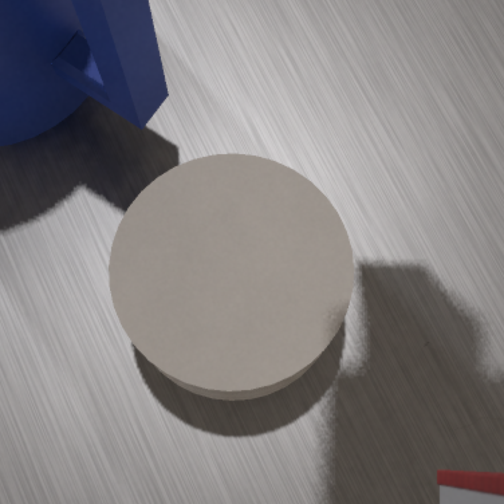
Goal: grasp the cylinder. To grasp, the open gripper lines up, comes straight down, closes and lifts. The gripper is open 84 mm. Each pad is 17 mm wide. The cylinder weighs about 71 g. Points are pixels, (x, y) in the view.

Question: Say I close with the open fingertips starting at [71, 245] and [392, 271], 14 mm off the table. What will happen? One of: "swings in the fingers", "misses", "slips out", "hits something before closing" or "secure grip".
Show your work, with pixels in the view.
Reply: Way in: clear.
The fingers overlap it by 16 mm from their tips.
Width at the pads: 57 mm
Once gripped, the pads press on it head-on.
Weight: about 71 g
Center of mass: [232, 283], 7 mm horizontally from the middle of where it's gripped
The pads can hold that.
Answer: secure grip
